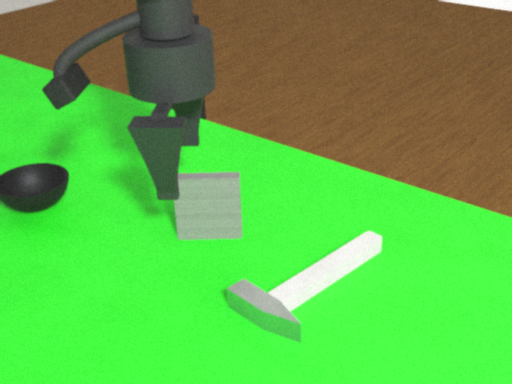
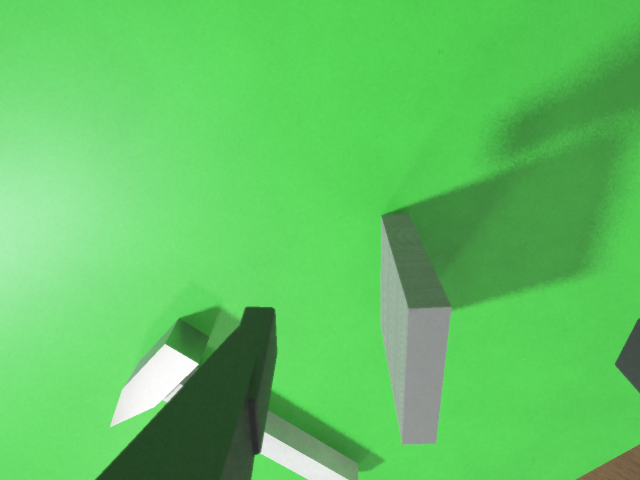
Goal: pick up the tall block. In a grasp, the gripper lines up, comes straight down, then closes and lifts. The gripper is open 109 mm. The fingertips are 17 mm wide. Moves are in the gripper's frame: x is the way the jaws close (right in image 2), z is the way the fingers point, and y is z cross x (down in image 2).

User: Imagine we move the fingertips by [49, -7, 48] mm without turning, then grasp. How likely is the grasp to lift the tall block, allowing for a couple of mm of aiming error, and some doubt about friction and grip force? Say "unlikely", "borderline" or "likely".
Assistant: unlikely

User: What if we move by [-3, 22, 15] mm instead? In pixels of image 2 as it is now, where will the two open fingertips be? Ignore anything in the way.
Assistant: [274, 351] and [565, 359]

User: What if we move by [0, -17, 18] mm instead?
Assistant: [281, 256] and [608, 265]
